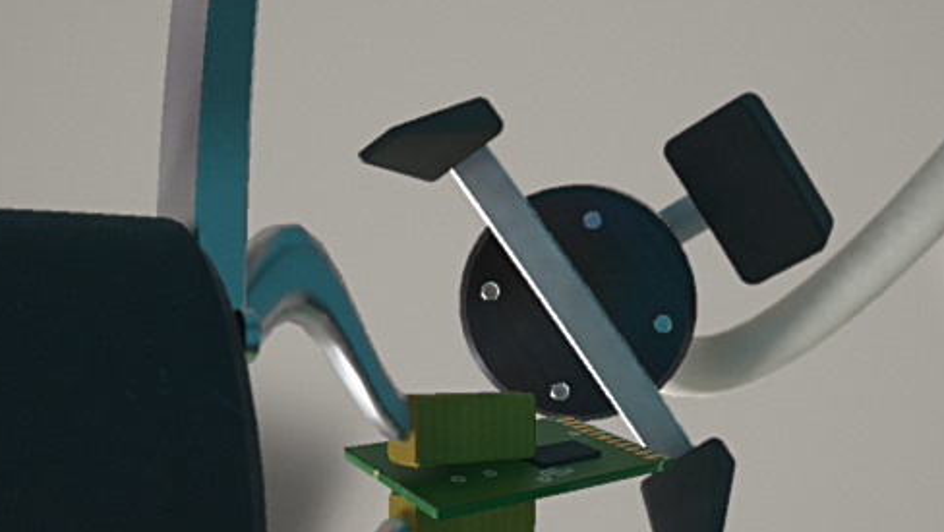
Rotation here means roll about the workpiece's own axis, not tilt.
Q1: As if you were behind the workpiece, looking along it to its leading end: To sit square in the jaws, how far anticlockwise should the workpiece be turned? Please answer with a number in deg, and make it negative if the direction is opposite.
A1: 13

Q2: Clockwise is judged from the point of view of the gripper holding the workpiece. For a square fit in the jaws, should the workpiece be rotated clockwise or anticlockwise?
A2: anticlockwise
